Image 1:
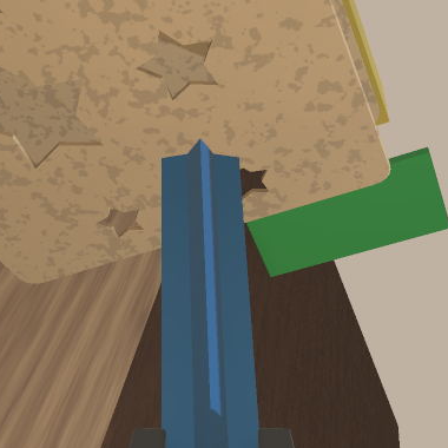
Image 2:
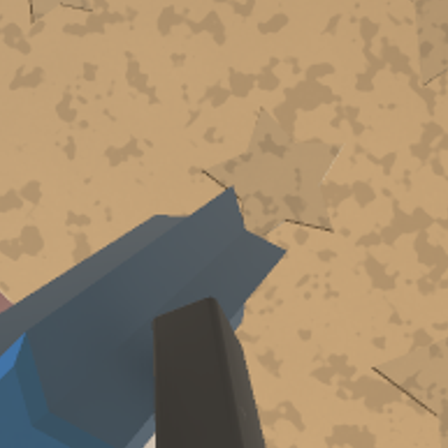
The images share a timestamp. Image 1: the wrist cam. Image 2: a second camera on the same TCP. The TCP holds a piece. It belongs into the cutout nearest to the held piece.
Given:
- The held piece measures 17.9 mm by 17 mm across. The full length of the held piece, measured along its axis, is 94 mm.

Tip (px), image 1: (200, 162)
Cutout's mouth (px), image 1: (179, 65)
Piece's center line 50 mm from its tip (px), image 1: (207, 351)
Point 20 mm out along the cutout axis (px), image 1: (176, 114)
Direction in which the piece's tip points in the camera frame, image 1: [-0.08, -0.84, 0.53]
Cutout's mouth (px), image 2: (277, 180)
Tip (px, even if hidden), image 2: (217, 252)
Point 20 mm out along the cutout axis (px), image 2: (269, 207)
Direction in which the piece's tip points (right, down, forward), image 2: [0.18, -0.03, 0.98]
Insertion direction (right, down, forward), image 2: [0.10, -0.10, 0.99]
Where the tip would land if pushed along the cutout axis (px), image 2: (239, 196)
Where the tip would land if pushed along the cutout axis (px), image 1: (203, 66)

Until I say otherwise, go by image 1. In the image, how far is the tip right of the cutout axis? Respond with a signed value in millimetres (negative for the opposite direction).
6.3

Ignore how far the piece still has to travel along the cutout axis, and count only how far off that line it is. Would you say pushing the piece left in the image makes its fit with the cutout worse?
No

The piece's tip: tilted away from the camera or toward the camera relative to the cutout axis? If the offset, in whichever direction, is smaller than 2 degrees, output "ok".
Toward

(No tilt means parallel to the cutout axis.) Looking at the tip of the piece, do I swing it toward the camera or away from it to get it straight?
Away

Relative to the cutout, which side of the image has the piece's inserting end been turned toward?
Left

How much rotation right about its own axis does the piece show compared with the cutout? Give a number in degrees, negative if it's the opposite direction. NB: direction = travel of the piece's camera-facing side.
25

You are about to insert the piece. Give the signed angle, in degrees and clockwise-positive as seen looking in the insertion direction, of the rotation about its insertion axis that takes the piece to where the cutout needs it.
-25°

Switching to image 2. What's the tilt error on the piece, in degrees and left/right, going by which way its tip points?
5° right

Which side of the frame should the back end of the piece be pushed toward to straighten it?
Right
